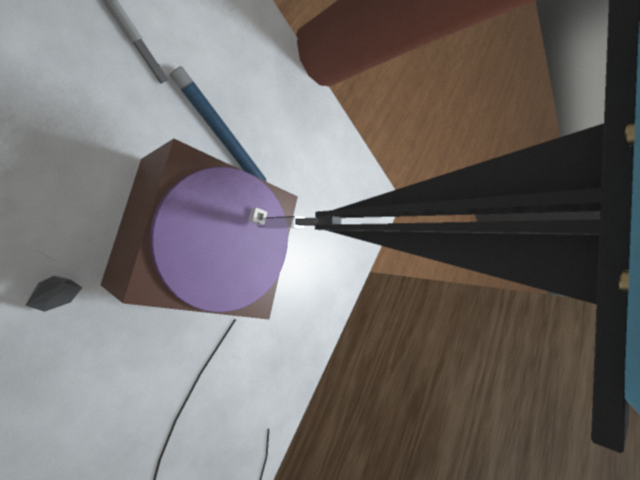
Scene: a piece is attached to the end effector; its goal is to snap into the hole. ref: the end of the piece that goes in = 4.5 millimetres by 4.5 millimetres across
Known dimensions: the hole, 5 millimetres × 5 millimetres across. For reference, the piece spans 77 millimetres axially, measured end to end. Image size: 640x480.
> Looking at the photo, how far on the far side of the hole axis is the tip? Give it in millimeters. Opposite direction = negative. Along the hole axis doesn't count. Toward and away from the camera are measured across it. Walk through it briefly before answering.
Tip at [258, 223], hole at [260, 216]
Gap along the axis ≈ 0.4 mm
Pushed straight in, it lands at [258, 223]
Its miss has a component of 2.4 px to the near side
Scale that way ≈ 1.22 px/mm
Offset = 2.4 / 1.22 = 2.0 mm
Answer: -2.0

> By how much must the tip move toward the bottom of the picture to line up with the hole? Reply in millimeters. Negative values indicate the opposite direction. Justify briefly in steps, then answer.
Tip at [258, 223], hole at [260, 216]
Gap along the axis ≈ 0.4 mm
Pushed straight in, it lands at [258, 223]
Its miss has a component of 6.7 px toward the bottom of the picture
Scale that way ≈ 1.41 px/mm
Offset = 6.7 / 1.41 = 4.8 mm
Answer: -4.8

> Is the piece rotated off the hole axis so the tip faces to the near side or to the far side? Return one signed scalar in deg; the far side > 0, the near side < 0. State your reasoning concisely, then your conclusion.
If it were straight, the piece would be seen about 32° from end-on
It's seen about 32° from end-on
Its rear end leans 32 - 32 = 0°
Answer: 0
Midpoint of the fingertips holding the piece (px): [319, 221]
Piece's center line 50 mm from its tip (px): [303, 222]
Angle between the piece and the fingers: 0°
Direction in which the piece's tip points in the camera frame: [-0.68, -0.03, 0.73]
